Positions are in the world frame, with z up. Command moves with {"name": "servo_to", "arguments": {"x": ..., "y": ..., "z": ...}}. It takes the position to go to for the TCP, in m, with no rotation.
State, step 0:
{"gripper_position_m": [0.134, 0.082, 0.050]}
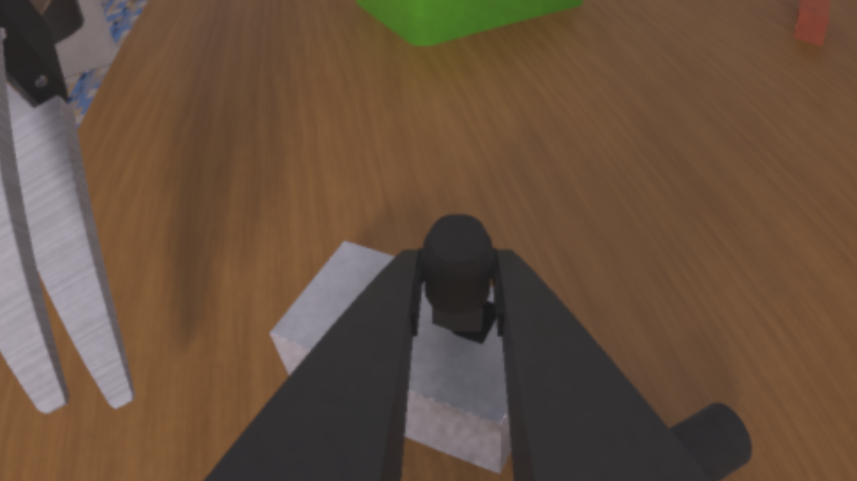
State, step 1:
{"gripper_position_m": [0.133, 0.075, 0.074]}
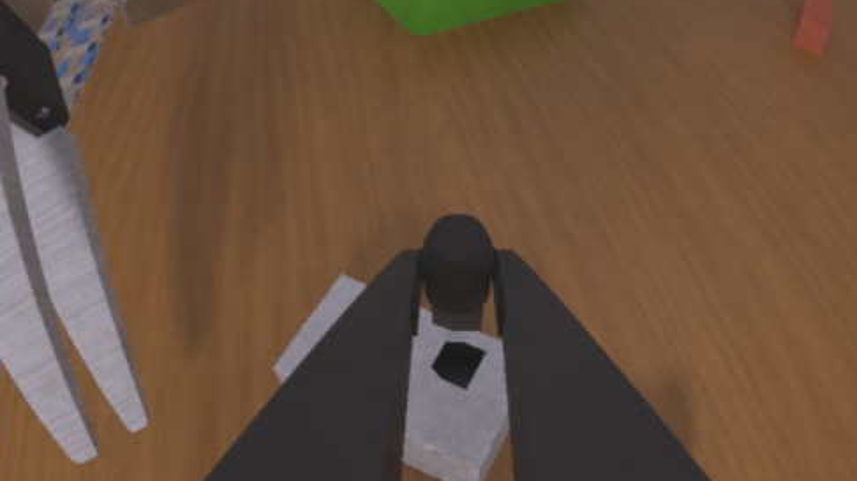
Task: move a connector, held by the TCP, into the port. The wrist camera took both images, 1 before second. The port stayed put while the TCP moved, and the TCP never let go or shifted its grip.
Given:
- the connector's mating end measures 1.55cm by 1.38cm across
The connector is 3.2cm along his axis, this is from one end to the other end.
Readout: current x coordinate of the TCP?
0.133 m
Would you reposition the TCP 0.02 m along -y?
{"name": "servo_to", "arguments": {"x": 0.133, "y": 0.055, "z": 0.074}}
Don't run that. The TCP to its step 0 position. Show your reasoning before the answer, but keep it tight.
Now at [0.133, 0.075, 0.074]
Move by [0.001, 0.007, -0.024]
x: 0.133 + 0.001 = 0.134
y: 0.075 + 0.007 = 0.082
z: 0.074 - 0.024 = 0.050
So: {"name": "servo_to", "arguments": {"x": 0.134, "y": 0.082, "z": 0.050}}
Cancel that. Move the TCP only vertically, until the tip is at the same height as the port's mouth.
{"name": "servo_to", "arguments": {"x": 0.133, "y": 0.075, "z": 0.041}}
